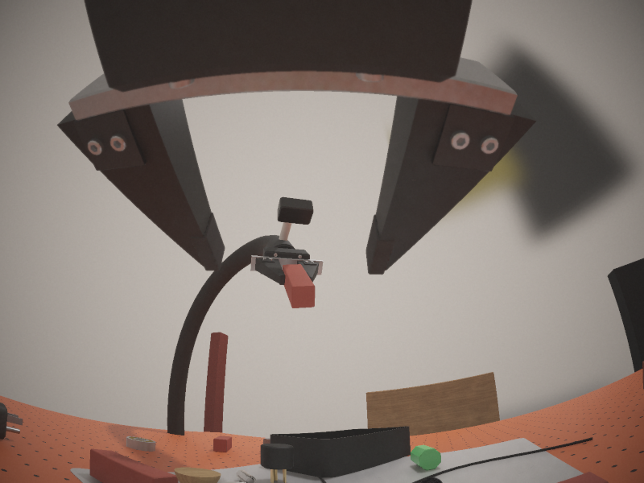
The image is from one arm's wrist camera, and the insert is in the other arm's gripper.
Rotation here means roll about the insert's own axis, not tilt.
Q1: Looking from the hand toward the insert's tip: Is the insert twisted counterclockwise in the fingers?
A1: No
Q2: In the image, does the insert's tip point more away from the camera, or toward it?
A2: Toward
